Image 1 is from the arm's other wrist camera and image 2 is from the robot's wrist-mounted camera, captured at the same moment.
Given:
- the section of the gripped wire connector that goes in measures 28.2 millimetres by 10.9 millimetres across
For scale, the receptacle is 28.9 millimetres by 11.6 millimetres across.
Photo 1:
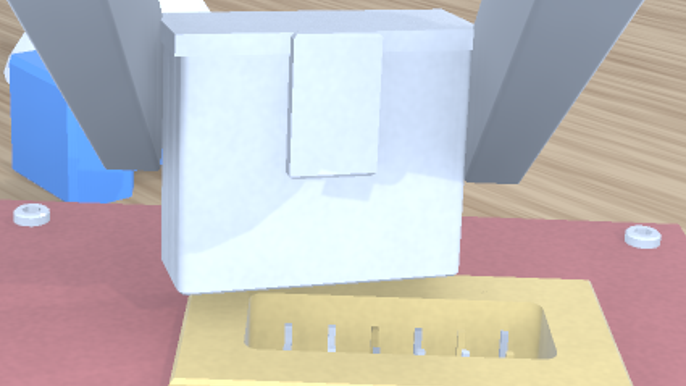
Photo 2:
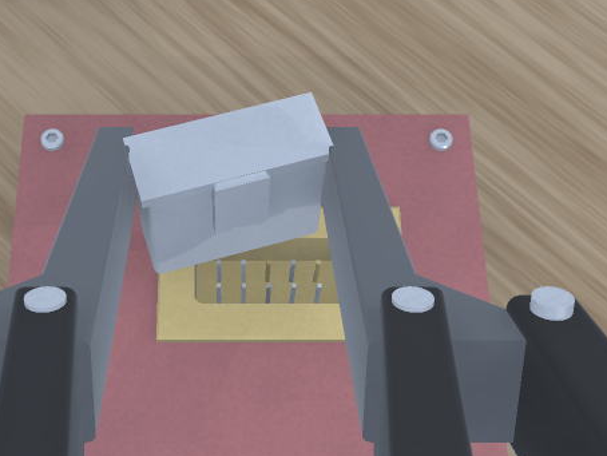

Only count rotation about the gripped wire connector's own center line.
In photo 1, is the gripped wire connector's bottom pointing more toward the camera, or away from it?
Away

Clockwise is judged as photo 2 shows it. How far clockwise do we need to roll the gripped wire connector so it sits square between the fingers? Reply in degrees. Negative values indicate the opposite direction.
16

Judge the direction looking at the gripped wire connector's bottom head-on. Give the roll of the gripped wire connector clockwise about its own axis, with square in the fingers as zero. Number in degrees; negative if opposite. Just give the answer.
16
